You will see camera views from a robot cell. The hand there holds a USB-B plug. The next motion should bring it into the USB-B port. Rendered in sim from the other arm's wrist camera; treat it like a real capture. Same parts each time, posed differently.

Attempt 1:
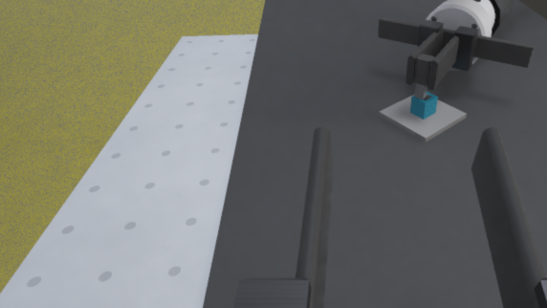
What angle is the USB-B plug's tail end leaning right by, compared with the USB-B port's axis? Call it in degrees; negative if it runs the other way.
2

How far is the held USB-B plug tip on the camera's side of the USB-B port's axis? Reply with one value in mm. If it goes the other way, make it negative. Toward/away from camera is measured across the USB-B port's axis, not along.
4.0

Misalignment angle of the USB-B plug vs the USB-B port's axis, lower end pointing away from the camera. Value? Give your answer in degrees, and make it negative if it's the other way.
-2

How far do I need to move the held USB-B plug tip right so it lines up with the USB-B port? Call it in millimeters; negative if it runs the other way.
3.4
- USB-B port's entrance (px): (424, 96)

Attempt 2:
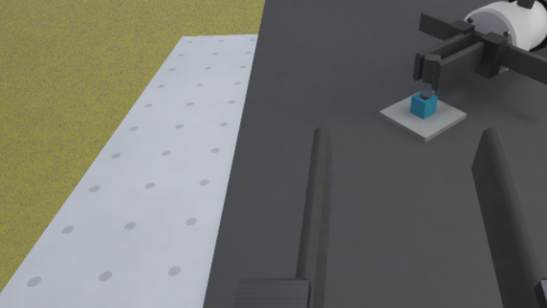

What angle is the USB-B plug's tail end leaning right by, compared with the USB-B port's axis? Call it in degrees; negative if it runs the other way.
0

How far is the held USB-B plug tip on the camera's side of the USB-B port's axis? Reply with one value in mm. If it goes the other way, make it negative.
-3.0

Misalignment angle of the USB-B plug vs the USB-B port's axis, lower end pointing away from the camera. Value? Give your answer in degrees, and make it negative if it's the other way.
0

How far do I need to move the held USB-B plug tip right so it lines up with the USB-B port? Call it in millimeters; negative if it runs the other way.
-2.4
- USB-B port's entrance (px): (424, 96)

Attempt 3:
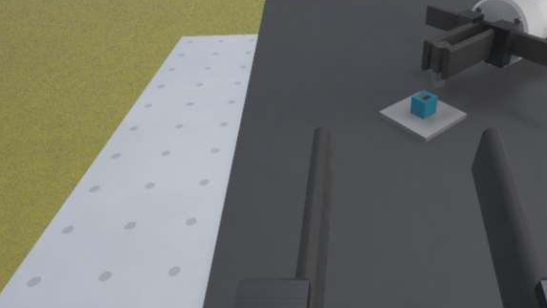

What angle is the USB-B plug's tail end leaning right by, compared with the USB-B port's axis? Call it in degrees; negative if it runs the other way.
-1

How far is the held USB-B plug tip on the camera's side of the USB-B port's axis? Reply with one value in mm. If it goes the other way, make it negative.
1.9

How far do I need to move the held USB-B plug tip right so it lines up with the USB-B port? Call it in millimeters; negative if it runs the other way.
-7.8
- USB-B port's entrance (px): (424, 96)

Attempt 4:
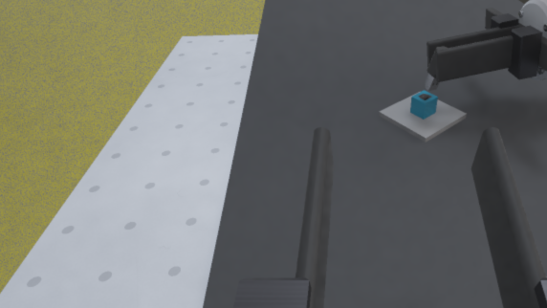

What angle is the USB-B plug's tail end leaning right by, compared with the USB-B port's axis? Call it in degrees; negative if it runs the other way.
15

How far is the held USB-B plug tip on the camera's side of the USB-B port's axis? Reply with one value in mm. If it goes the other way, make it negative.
3.3

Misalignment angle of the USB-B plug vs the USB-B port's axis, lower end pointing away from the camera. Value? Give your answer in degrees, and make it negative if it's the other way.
2

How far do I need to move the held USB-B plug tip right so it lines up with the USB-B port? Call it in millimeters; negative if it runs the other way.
-2.6
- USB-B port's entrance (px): (424, 96)

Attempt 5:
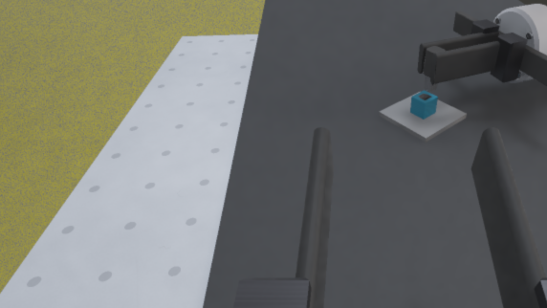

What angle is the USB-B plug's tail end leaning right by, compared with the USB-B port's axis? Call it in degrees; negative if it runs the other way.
2

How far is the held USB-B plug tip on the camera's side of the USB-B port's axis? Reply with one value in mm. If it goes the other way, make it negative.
2.0

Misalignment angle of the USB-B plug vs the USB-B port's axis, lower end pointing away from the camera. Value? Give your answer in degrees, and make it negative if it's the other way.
1

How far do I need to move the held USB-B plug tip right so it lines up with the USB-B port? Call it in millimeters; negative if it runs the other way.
-2.8
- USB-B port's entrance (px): (424, 96)

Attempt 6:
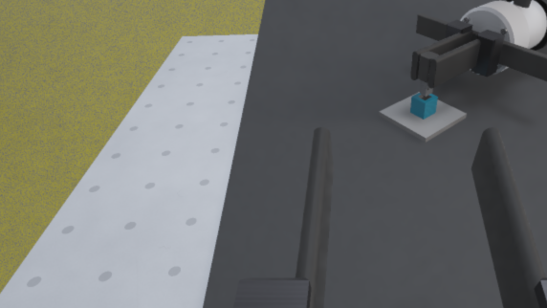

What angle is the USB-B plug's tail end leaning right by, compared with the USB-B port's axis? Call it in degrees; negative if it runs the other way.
0

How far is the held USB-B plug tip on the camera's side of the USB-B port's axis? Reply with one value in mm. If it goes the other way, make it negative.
0.0

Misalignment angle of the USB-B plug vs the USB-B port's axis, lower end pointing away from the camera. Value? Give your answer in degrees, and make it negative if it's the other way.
0

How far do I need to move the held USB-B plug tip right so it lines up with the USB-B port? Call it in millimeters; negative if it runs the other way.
0.0
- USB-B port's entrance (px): (424, 96)

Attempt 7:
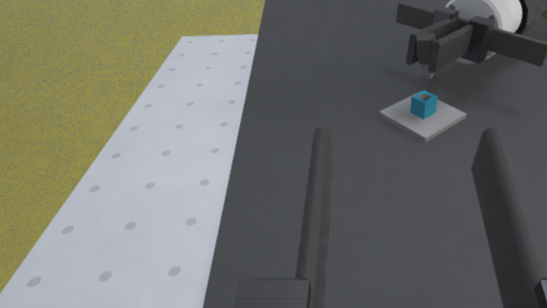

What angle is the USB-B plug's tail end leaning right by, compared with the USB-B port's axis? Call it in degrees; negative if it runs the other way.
-9

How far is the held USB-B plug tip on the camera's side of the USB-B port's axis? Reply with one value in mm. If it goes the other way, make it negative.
1.1

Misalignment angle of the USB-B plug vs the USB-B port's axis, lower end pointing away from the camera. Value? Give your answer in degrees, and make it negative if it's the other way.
7

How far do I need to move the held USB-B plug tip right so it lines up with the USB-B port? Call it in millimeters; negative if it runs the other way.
-0.6
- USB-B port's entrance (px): (424, 96)

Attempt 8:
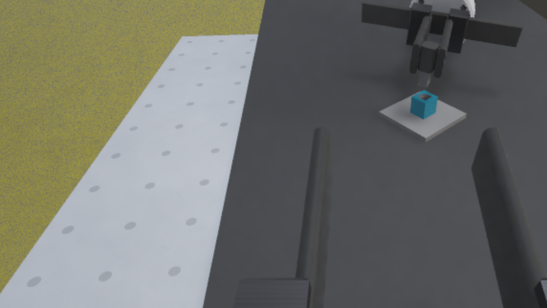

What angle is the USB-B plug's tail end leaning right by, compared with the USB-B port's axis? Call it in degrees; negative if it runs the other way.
3

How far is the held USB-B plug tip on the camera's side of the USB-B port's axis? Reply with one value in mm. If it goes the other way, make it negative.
1.0

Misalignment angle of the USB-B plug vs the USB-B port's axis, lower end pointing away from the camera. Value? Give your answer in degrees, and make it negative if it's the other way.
3

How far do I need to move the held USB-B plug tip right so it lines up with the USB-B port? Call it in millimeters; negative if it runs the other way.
2.1
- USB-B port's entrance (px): (424, 96)
